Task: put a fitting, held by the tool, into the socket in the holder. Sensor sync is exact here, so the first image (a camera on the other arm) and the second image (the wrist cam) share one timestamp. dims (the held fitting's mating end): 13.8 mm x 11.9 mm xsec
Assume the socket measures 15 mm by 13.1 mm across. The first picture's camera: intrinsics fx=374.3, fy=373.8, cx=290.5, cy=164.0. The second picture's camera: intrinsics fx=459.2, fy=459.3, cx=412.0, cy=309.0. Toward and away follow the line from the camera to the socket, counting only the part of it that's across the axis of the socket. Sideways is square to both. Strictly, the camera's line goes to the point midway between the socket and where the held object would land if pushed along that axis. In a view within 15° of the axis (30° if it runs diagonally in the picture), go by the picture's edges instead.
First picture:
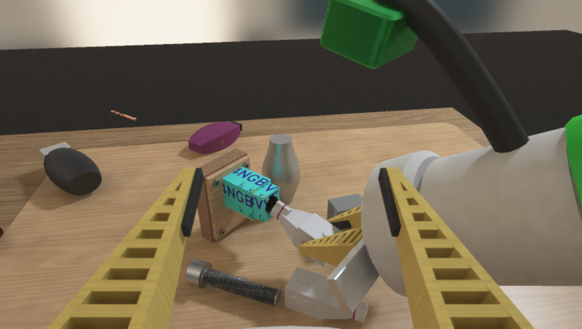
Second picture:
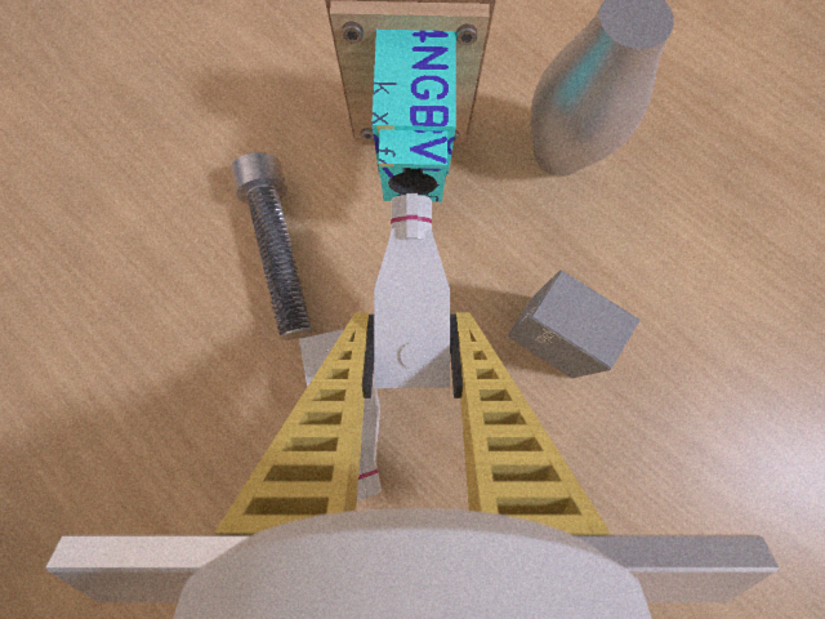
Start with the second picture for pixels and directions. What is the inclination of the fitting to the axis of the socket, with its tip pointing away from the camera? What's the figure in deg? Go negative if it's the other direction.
-13
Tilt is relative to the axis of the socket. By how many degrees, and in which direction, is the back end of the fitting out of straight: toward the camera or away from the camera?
13°, away from the camera
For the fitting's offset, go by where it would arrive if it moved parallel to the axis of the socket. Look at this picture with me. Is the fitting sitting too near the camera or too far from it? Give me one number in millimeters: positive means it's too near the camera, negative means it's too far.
-1.3 mm
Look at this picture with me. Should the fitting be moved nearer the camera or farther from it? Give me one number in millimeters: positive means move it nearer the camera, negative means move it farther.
+1.3 mm
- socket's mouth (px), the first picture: [271, 204]
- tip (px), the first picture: [275, 208]
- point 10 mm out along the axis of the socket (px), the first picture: [282, 209]
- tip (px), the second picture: [411, 199]
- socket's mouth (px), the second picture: [412, 184]
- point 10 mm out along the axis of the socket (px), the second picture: [412, 216]
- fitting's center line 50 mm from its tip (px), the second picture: [411, 371]
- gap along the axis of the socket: 4.1 mm
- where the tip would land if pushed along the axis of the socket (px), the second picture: [411, 186]
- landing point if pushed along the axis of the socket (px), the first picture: [271, 206]
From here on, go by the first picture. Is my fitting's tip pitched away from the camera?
No.
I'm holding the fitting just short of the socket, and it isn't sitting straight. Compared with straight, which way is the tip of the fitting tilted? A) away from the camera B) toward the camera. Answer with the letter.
B
